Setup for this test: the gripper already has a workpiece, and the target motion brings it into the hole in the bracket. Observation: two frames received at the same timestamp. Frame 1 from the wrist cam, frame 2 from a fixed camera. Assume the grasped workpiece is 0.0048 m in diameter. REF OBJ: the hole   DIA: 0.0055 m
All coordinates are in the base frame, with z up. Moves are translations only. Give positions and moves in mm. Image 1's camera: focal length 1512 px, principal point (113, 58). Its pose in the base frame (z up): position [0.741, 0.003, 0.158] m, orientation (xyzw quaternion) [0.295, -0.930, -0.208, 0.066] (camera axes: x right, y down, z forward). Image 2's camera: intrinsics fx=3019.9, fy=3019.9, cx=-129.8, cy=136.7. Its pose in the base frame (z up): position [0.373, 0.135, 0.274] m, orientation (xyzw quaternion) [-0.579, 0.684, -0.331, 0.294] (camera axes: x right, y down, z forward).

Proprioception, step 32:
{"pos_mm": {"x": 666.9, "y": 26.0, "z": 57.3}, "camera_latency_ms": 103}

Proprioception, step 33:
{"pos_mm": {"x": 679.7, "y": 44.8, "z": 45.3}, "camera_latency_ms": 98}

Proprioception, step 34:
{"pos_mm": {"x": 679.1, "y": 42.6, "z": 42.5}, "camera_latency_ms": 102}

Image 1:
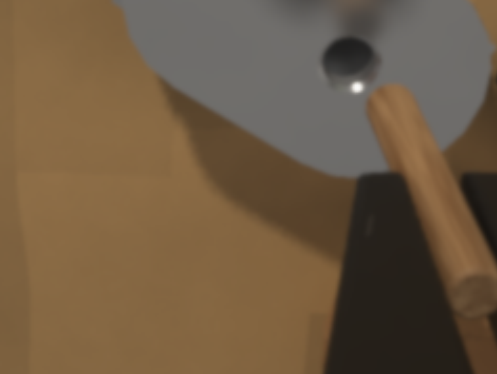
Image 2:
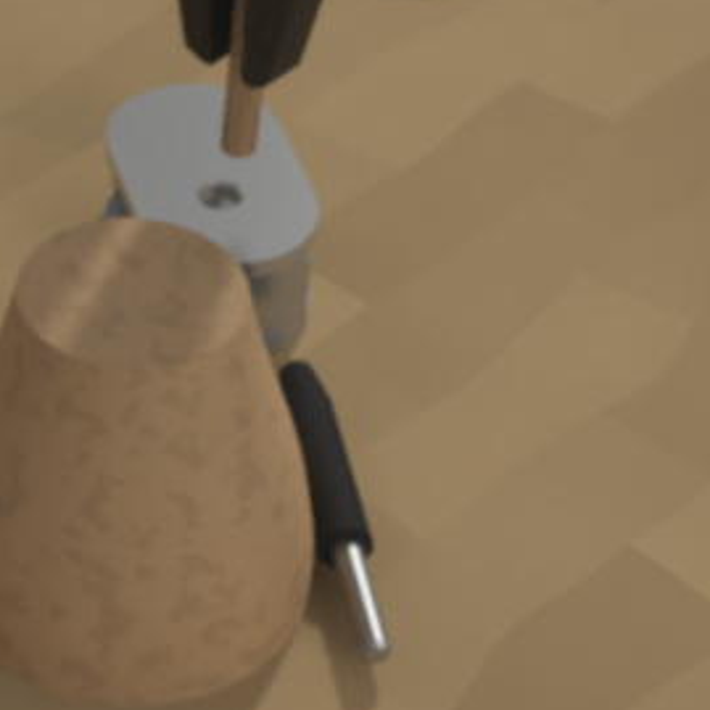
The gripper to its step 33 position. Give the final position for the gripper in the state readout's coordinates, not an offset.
{"x": 679.7, "y": 44.8, "z": 45.3}
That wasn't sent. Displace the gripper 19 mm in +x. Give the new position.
{"x": 698.1, "y": 42.6, "z": 42.5}
